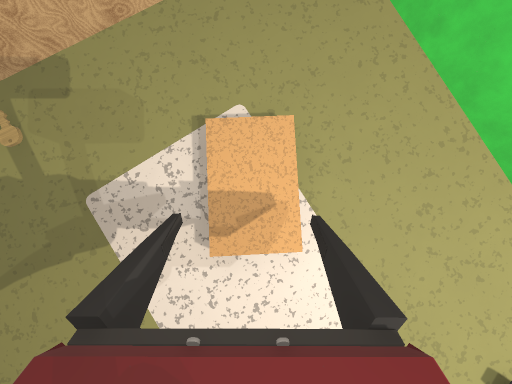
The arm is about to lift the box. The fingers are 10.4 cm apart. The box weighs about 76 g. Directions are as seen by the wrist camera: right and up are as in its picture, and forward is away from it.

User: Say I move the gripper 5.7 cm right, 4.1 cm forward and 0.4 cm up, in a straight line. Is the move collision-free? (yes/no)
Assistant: no

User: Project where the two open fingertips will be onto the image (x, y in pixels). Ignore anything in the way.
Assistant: [253, 208] and [354, 209]
